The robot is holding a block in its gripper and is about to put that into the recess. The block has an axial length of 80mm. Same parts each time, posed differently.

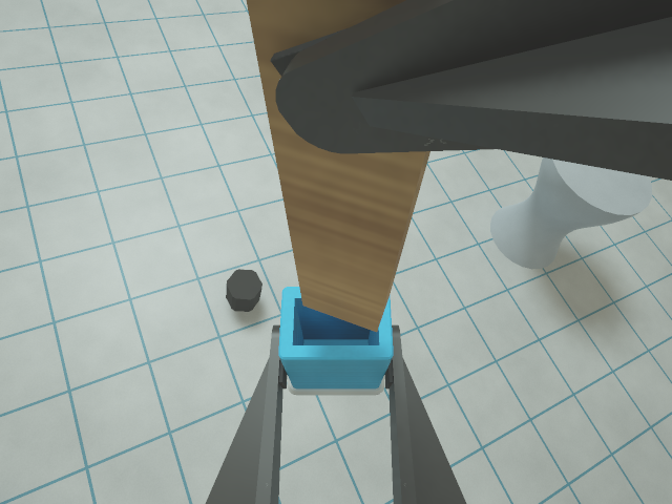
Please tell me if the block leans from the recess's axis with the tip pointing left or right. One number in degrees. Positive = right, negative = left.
0.0

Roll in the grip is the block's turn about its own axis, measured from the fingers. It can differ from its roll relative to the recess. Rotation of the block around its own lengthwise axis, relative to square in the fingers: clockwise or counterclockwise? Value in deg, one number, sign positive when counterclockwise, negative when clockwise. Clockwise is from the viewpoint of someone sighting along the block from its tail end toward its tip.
0.0

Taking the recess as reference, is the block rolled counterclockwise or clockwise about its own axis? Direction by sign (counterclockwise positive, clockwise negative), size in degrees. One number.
-20.7

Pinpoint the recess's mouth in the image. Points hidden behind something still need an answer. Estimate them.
[335, 321]

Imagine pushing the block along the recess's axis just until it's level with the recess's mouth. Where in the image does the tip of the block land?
[345, 319]

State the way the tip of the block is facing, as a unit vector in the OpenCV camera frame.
[0.00, 0.45, 0.89]

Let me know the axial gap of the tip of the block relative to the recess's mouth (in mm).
11.1

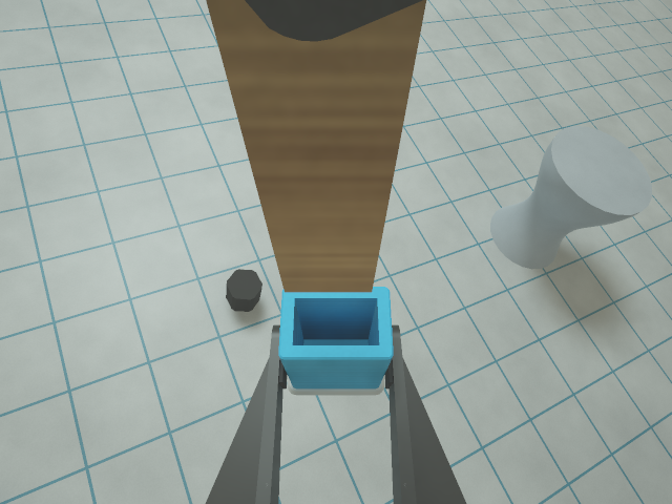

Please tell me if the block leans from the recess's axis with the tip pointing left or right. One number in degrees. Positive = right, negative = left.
0.0

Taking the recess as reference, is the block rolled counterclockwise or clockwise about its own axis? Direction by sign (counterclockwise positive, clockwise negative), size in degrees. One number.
0.0

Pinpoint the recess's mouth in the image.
[335, 321]

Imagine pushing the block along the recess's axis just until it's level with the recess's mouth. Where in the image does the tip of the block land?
[329, 311]

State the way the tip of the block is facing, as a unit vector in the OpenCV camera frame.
[0.00, 0.45, 0.89]

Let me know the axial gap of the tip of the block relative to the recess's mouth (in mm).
21.7

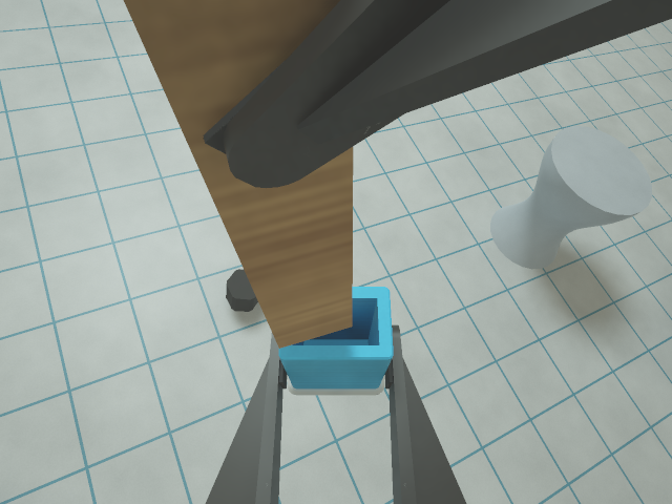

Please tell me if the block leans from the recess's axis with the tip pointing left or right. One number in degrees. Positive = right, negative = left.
1.5

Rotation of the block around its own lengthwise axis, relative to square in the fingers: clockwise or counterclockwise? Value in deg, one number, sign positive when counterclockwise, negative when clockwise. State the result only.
0.0

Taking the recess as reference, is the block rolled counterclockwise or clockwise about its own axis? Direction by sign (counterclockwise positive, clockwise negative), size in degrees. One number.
17.0

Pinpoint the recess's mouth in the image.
[335, 321]

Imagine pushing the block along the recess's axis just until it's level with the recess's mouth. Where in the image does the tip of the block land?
[312, 328]

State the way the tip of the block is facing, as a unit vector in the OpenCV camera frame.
[0.03, 0.49, 0.87]

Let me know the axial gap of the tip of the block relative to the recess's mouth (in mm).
5.5

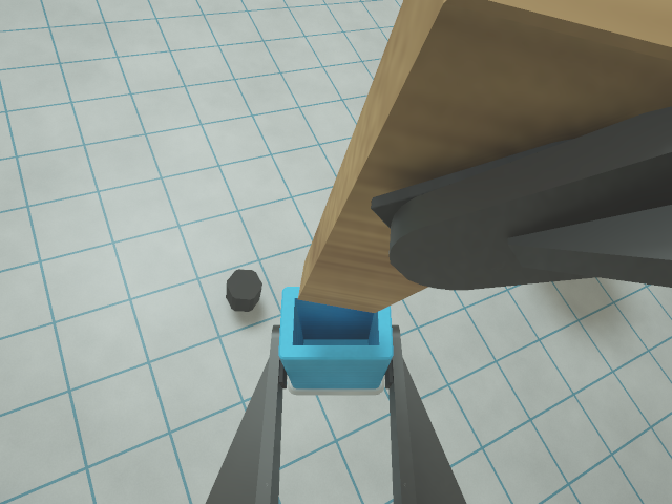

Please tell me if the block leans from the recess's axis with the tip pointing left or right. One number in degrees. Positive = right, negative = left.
-8.7

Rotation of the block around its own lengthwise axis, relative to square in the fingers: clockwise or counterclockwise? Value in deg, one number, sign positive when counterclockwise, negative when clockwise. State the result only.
0.3

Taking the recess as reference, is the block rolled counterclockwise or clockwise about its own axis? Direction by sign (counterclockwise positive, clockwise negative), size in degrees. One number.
-7.8

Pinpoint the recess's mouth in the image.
[335, 321]

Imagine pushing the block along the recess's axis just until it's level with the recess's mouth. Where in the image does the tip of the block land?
[338, 309]

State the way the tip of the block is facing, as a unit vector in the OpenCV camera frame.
[-0.15, 0.24, 0.96]

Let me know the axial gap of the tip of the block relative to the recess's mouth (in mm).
13.0
